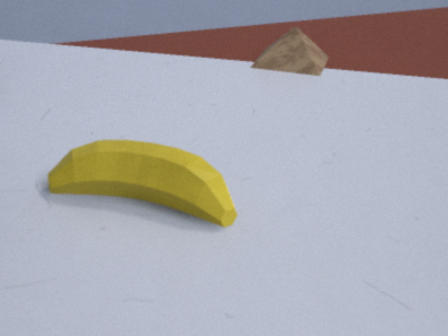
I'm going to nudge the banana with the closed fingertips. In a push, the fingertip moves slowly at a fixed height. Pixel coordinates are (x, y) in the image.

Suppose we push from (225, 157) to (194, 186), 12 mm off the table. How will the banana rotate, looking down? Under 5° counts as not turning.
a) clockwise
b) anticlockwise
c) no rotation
a
